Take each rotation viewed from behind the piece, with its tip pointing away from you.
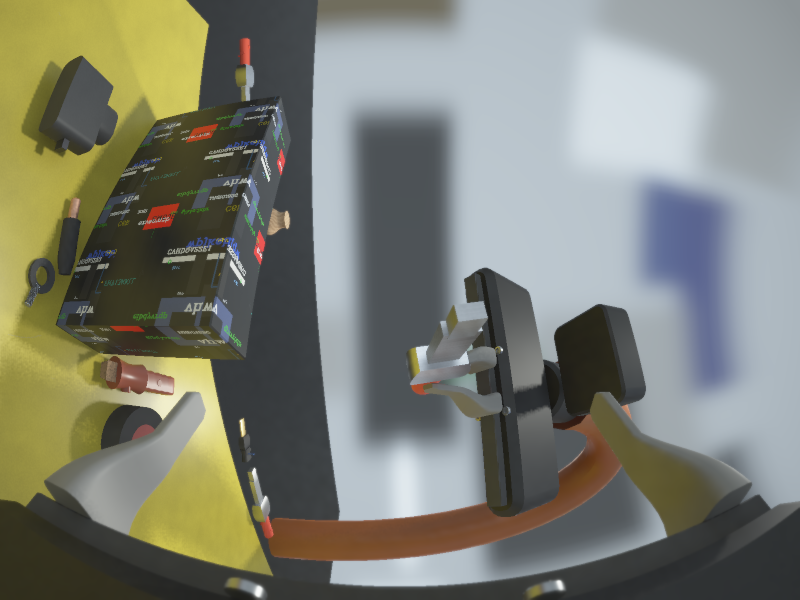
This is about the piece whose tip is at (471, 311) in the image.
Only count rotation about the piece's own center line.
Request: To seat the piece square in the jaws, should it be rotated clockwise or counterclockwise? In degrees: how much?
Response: counterclockwise, 7°
